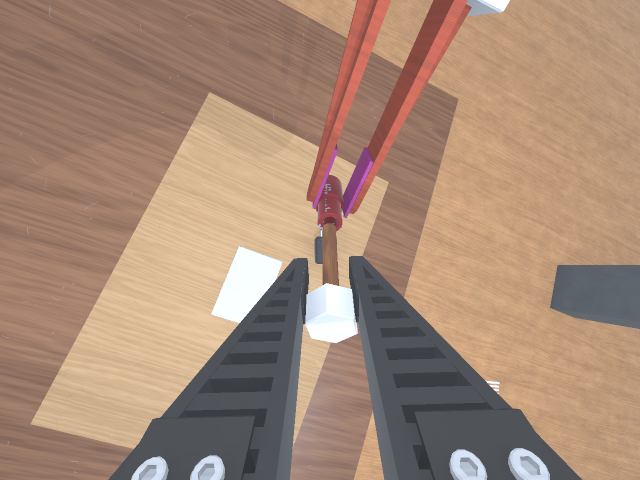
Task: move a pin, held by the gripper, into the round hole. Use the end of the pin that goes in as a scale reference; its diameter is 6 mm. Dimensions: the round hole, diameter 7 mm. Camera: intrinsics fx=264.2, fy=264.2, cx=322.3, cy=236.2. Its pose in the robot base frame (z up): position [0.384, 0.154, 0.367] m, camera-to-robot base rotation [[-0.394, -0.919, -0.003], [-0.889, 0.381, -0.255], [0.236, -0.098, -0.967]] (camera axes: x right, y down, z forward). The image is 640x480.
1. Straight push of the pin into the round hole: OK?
Yes. It's lined up and straight, so guide it straight in.

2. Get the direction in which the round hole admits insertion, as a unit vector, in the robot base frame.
[0.58, -0.44, -0.69]

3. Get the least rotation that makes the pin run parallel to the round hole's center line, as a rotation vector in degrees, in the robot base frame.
[0, 0, 0]

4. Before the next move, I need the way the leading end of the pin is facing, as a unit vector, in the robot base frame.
[0.58, -0.44, -0.69]

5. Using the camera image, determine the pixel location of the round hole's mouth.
(330, 223)

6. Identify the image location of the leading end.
(329, 227)

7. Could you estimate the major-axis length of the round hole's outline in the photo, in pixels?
15 px

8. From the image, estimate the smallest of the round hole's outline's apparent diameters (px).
12 px

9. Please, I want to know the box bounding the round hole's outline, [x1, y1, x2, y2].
[322, 217, 337, 229]

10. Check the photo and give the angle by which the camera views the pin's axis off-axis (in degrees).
37°

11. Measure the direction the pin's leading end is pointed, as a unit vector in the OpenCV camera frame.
[0.00, -0.63, 0.78]

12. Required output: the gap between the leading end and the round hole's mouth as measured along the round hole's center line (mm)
2.9 mm

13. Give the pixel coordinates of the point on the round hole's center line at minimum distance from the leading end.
(330, 227)

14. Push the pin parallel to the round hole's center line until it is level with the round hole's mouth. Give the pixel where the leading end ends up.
(329, 223)

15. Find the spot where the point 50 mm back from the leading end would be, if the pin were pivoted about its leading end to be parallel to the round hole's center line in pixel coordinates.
(332, 324)
